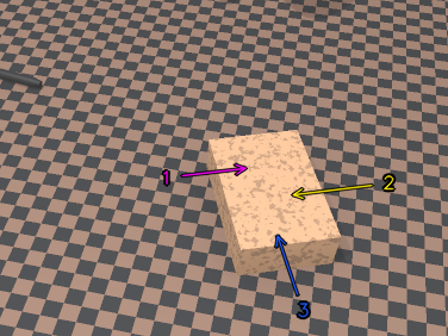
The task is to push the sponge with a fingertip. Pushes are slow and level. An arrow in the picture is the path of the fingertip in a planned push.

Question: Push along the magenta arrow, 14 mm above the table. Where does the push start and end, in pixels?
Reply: From (182, 175) to (245, 168)

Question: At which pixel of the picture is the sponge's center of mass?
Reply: (268, 199)

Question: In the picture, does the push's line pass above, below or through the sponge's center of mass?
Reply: Above it

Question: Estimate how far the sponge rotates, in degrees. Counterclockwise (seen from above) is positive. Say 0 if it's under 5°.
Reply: -24
